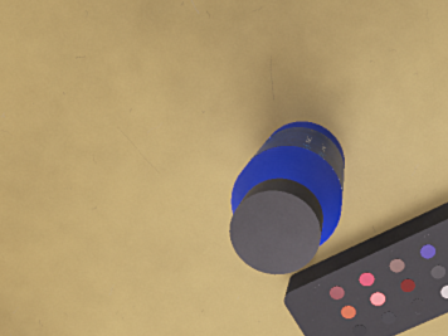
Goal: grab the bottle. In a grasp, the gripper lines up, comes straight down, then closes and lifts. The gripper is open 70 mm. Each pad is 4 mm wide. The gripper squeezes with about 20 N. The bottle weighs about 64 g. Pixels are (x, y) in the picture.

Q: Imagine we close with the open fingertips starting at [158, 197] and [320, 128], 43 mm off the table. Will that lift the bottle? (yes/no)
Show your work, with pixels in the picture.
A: Way in: clear.
The fingers overlap it by 24 mm from their tips.
They only catch its edge, so the first finger pushes it aside.
Answer: no
